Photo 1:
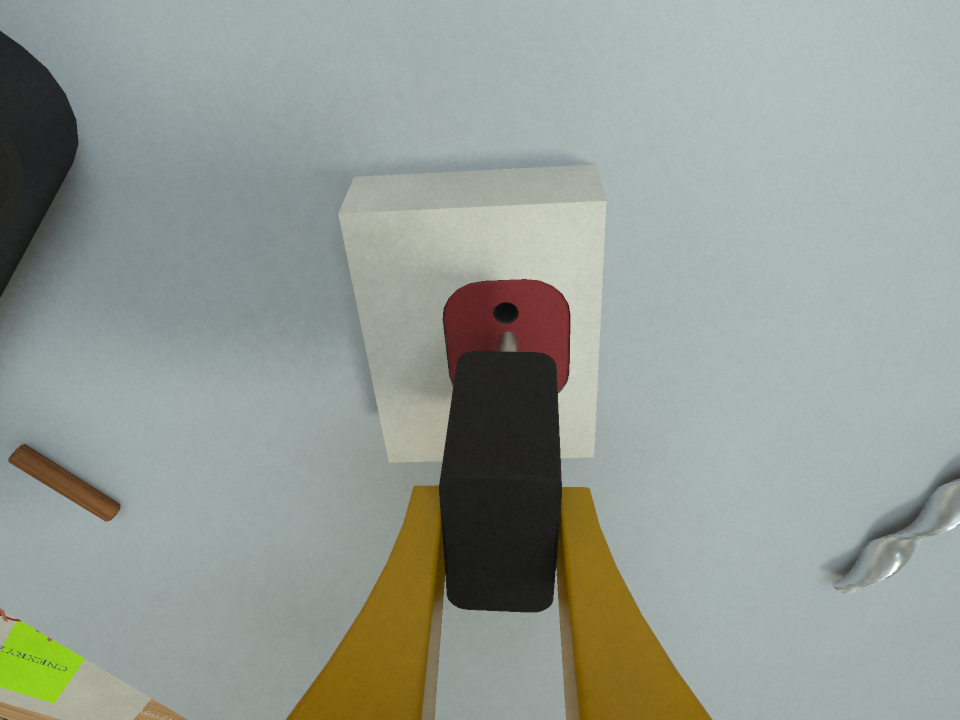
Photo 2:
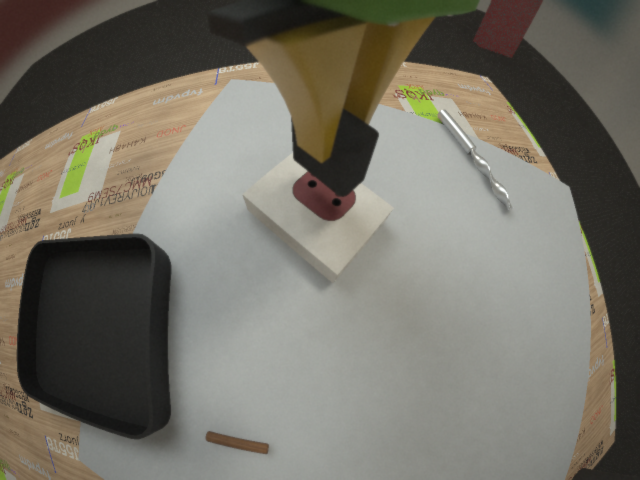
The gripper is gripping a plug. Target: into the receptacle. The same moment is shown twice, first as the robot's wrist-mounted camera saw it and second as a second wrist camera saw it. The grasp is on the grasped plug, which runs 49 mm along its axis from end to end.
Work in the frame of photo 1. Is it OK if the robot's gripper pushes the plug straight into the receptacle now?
No. Roll the plug 2.8 deg counterclockwise, as seen from its rear end. Then guide it straight in.
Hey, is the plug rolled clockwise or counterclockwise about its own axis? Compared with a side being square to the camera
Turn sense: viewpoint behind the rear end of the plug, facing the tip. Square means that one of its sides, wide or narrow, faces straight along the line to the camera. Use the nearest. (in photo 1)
Counterclockwise
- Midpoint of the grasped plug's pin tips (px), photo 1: (507, 373)
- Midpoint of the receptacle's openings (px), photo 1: (507, 346)
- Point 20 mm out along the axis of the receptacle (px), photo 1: (508, 402)
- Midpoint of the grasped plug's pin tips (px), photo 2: (326, 183)
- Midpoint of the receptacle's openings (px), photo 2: (324, 192)
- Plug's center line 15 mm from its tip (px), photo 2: (328, 168)
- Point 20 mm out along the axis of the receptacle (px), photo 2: (327, 172)
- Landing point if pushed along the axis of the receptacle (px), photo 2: (324, 193)
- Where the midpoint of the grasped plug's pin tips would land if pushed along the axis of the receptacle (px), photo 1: (507, 347)
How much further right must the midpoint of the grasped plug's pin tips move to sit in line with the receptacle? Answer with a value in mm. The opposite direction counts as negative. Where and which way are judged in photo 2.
-0.3
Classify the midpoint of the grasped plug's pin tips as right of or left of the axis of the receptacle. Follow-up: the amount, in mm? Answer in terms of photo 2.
0.3 mm right
